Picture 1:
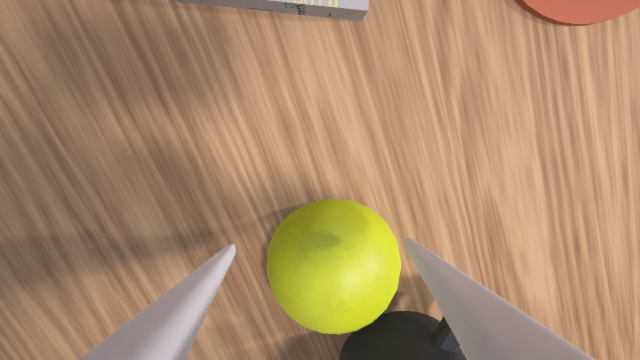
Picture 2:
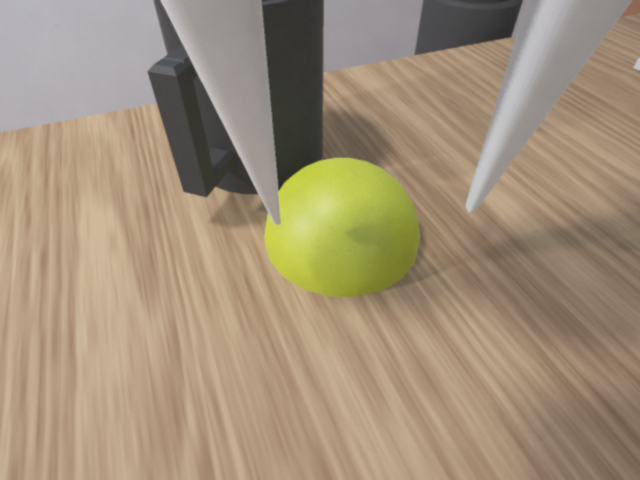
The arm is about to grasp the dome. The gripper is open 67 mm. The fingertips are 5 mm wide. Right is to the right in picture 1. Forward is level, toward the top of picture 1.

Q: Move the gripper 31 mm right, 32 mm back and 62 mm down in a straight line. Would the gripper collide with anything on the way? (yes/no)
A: yes
